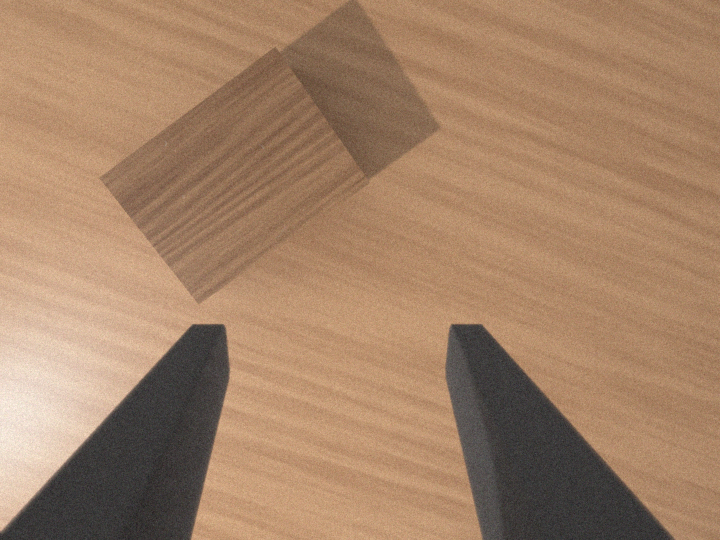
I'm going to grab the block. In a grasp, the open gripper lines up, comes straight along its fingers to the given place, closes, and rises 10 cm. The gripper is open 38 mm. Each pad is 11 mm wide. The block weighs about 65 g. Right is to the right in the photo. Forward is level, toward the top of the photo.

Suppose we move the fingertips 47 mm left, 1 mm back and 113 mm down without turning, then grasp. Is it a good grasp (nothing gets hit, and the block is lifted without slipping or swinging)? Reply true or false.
false
